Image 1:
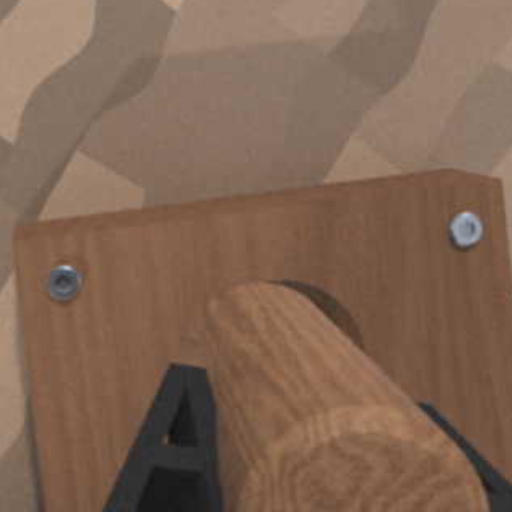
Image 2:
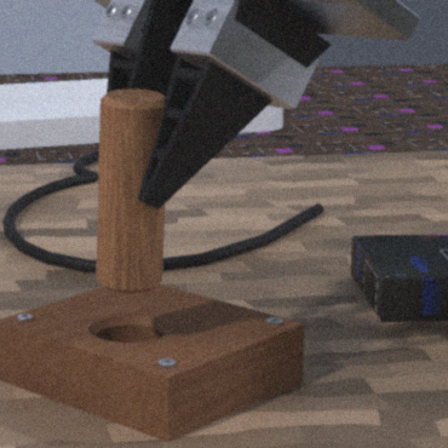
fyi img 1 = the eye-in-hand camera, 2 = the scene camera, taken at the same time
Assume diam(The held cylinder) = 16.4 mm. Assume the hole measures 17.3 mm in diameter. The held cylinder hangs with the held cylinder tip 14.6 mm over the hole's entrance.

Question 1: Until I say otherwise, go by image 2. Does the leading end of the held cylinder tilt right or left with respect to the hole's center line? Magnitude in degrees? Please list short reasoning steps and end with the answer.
Leading end at (129, 283)
30 mm back along its center line: (132, 166)
If it were straight, that would be at (128, 164)
The difference has a component of 4.0 px right
At about 4.15 px/mm, that's 4.0 / 4.15 = 1.0 mm
Its back end leans asin(1.0 / 30) = 2° that way, so its leading end points left
So: left, 2°
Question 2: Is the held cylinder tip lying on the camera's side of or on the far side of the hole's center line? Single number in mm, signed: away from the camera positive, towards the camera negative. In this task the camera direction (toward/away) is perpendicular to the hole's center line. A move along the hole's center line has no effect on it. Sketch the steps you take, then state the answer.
Image 2: leading end at (129, 283), hole at (129, 328)
Image 1: leading end at (258, 356), hole at (281, 365)
Let g be the gap along the axis, d the offset away from image 2's camera, and s the offset to the right in image 2
s ≈ -0.1 mm
In image 2 it looks 11.3 mm out along the axis: 0.94 g + 0.33 d = 11.3
In image 1 it looks -2.3 mm out along the axis: 0.34 g + 0.93 d + 0.15 s = -2.3
Solving: g = 14.8 mm, d = -7.9 mm
So: -7.9
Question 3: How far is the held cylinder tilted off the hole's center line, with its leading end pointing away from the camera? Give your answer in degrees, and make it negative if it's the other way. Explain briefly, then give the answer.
Leading end at (129, 283)
30 mm back along its center line: (132, 166)
If it were straight, that would be at (128, 164)
The difference has a component of 1.7 px towards the camera
At about 0.91 px/mm, that's 1.7 / 0.91 = 1.9 mm
Its back end leans asin(1.9 / 30) = 4° that way, so its leading end points away from the camera
So: 4
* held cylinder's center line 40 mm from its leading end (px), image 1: (341, 496)
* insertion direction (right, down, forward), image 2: [0.00, 0.95, 0.30]
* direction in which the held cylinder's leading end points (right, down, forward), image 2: [-0.03, 0.93, 0.36]
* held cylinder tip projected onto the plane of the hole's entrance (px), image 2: (129, 338)
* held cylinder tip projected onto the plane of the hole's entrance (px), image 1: (233, 325)
